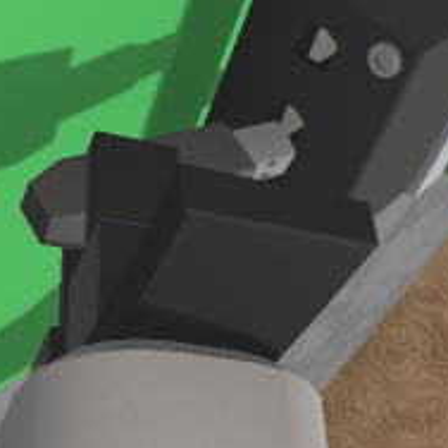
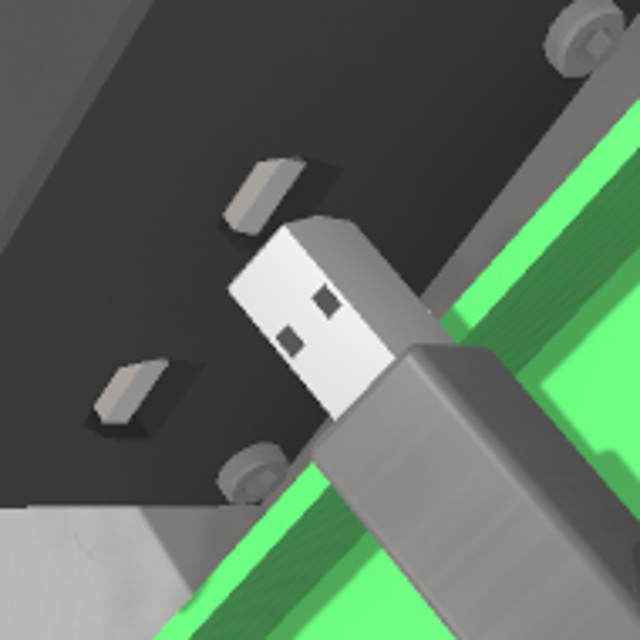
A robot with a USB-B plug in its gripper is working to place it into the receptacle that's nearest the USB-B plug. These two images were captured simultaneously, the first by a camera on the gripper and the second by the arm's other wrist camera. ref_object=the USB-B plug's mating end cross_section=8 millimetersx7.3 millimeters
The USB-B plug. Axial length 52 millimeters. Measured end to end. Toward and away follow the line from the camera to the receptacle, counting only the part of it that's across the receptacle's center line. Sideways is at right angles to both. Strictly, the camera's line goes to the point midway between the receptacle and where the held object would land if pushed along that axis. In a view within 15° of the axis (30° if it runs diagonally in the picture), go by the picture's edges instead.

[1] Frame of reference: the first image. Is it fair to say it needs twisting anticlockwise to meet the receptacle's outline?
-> Yes
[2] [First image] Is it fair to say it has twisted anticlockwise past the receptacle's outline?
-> No
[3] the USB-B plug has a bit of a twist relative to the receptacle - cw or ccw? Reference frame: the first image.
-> cw
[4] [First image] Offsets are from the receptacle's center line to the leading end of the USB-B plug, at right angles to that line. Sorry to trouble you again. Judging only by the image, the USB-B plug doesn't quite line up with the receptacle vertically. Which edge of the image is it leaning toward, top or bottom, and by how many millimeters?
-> Bottom, 3.7 mm
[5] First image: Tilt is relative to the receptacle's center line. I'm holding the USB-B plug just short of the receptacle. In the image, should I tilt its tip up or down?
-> Up
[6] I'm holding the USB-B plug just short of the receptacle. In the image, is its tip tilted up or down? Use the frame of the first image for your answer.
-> Down
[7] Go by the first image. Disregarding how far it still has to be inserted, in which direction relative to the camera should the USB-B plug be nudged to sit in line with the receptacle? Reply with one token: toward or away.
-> away
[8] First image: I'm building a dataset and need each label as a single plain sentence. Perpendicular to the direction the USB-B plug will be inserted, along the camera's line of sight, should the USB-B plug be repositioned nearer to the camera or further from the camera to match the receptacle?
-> It should be repositioned further from the camera.
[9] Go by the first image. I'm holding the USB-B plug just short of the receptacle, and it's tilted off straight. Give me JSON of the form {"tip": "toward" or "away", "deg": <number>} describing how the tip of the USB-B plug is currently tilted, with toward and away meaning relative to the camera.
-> {"tip": "toward", "deg": 2}
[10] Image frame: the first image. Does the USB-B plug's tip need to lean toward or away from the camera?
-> It needs to lean away from the camera.
